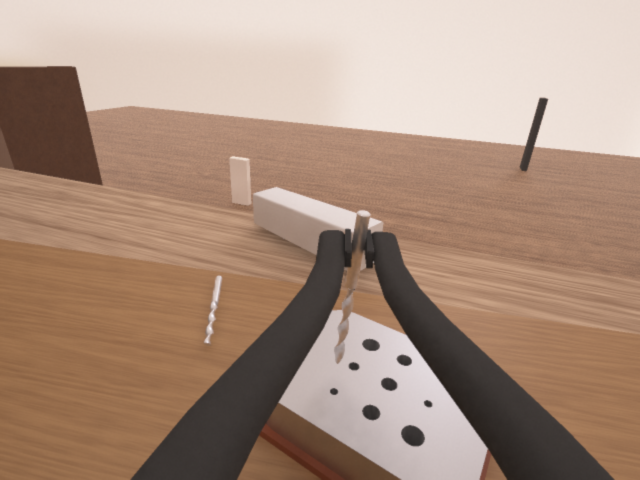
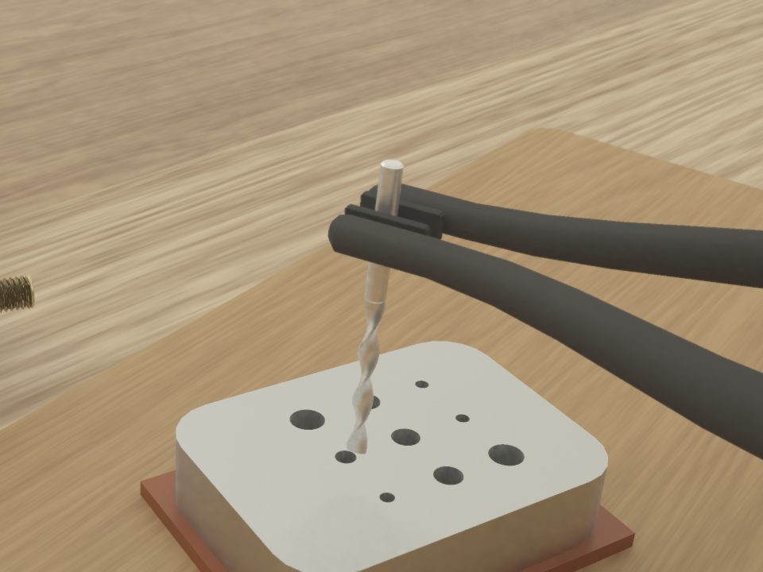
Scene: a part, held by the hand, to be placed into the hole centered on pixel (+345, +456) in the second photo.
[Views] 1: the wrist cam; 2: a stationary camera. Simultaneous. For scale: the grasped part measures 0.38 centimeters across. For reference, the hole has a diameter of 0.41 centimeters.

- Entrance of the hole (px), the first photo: (353, 366)
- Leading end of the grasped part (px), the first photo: (337, 359)
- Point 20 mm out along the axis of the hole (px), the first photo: (358, 322)
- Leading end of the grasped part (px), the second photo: (356, 450)
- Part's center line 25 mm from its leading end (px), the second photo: (371, 326)
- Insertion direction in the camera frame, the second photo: [-0.08, 0.88, 0.47]
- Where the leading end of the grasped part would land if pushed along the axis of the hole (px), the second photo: (353, 482)
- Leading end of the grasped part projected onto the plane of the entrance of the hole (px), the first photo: (336, 375)
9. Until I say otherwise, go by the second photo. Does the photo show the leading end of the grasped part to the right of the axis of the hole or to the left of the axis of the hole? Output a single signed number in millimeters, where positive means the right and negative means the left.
2
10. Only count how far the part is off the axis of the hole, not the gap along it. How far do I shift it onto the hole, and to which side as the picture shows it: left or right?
2 mm to the left
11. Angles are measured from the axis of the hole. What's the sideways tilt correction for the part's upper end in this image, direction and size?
Left, 2°
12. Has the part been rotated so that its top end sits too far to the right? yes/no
yes
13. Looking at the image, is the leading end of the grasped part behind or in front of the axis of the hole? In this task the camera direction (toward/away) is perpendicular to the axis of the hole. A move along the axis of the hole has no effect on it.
In front
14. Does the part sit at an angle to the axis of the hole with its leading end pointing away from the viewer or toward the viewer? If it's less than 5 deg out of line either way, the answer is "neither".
neither
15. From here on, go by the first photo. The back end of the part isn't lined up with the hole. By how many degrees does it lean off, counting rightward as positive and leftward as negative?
+4°
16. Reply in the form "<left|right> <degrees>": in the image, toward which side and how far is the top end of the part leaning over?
right 4
